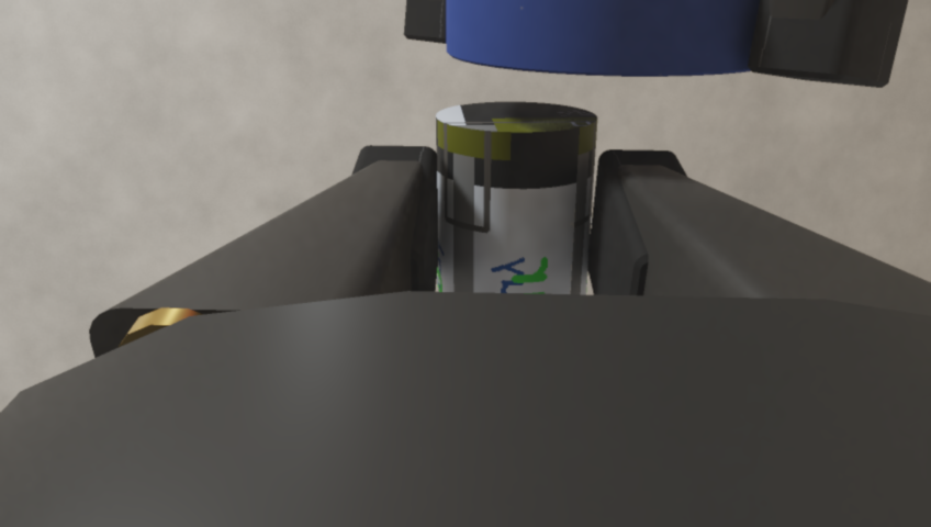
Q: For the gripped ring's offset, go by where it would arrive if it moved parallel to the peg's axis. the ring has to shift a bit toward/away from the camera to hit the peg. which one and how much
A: toward, 3.0 mm

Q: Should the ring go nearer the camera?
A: Yes

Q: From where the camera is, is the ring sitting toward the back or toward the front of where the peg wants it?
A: back

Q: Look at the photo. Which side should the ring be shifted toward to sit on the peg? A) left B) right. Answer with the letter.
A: A

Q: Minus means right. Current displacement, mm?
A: -10.2 mm

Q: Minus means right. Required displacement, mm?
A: 10.2 mm
